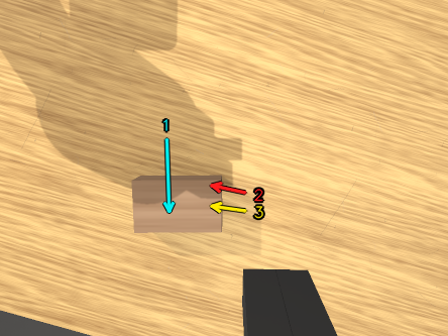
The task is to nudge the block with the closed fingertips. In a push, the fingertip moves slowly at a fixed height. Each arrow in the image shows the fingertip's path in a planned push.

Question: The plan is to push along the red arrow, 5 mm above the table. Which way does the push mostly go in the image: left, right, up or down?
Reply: left

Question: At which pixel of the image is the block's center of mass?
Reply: (179, 203)

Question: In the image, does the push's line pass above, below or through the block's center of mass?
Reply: Above it

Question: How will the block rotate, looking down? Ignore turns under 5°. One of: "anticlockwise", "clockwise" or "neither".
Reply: anticlockwise
